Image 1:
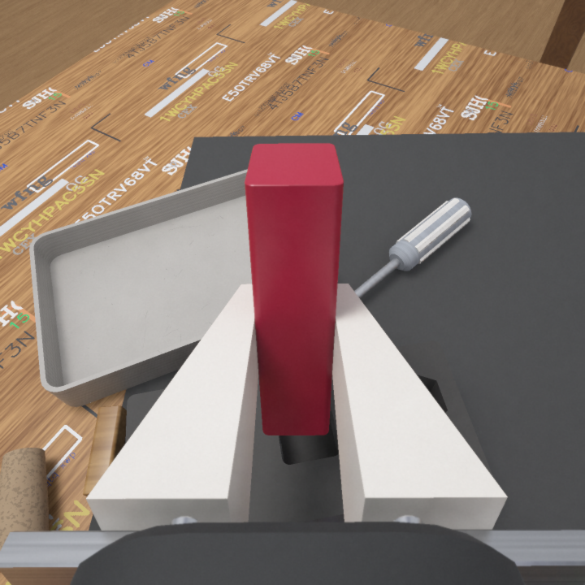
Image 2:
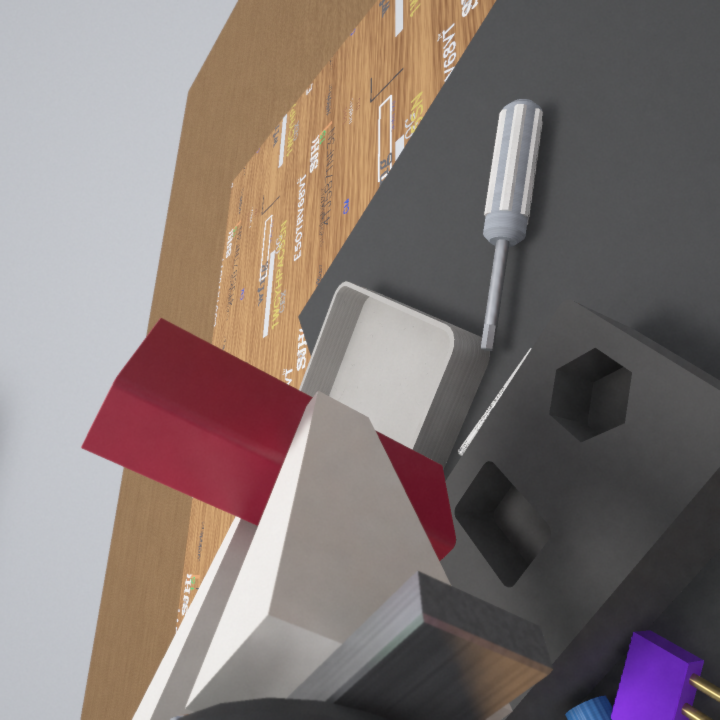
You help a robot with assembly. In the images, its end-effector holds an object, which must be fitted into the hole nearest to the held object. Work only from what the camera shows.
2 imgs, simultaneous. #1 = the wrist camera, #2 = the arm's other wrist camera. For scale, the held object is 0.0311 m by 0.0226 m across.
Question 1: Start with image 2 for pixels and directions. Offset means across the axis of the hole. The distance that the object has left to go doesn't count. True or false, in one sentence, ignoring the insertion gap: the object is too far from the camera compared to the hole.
True, it is too far from the camera.
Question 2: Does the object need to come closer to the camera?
Yes.
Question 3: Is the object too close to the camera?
No.
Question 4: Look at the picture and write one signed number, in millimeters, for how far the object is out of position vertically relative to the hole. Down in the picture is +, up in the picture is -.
+3 mm
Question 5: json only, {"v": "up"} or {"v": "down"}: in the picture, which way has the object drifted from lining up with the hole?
{"v": "down"}
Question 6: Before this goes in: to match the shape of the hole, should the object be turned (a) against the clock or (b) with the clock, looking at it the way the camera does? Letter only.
a
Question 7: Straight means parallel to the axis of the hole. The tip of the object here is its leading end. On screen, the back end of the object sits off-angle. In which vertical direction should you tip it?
Down
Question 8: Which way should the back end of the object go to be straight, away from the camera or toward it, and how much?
Toward the camera, 12 degrees.
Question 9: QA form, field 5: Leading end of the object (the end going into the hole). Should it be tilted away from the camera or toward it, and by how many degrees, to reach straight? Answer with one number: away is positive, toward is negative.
12°
